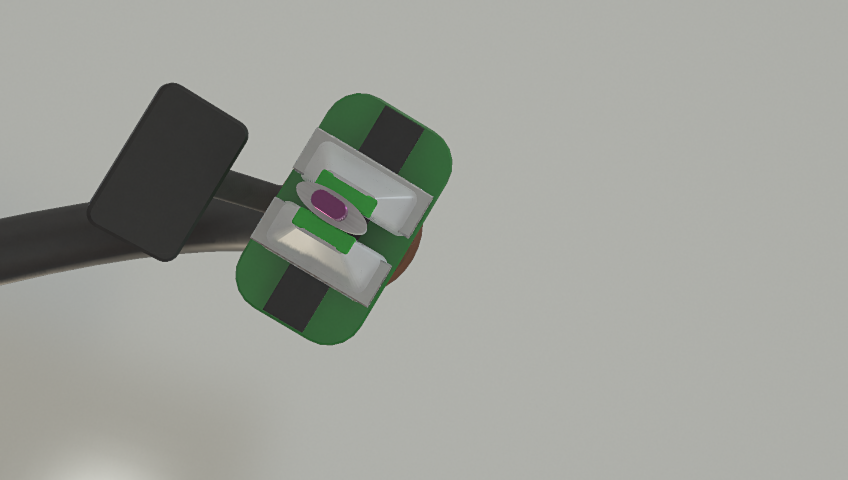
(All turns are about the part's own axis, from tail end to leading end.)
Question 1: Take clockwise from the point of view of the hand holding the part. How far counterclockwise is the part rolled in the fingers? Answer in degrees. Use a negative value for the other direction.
3

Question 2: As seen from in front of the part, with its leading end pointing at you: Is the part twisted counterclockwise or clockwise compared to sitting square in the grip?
clockwise
